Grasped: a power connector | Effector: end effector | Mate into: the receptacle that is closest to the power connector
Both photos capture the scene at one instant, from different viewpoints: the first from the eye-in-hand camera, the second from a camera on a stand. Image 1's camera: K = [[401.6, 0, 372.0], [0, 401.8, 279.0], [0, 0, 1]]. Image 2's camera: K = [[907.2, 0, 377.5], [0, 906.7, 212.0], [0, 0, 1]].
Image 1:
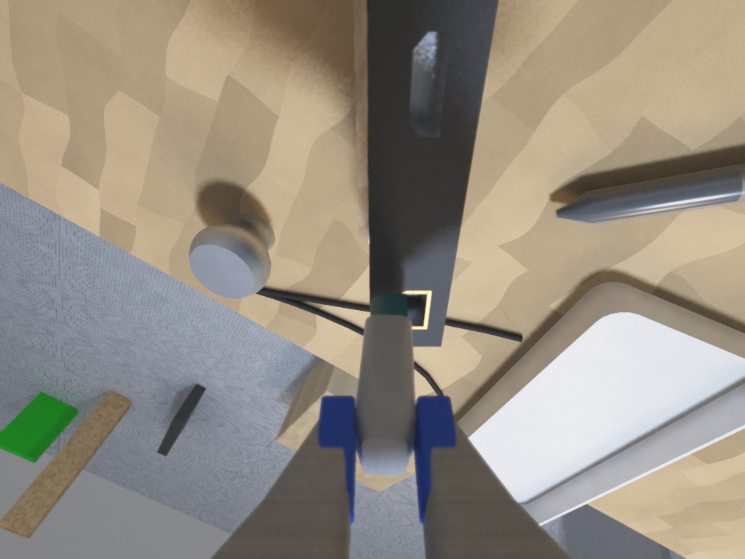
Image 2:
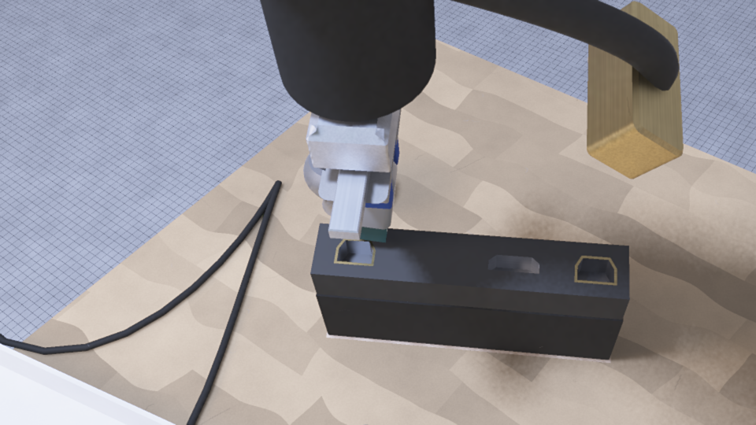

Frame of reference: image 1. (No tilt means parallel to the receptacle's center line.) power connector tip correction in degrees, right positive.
-2
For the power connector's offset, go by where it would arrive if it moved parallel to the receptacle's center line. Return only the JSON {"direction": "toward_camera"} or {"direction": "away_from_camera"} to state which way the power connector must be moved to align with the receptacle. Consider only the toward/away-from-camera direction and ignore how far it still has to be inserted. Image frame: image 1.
{"direction": "away_from_camera"}
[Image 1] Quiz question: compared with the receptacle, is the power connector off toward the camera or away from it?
Toward it
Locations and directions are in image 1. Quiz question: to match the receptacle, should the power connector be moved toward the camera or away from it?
Away from it
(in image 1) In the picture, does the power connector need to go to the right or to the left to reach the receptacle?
It needs to go to the right.
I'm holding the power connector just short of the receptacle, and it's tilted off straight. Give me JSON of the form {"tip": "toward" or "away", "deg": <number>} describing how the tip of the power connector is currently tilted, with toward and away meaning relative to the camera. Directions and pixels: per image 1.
{"tip": "away", "deg": 7}
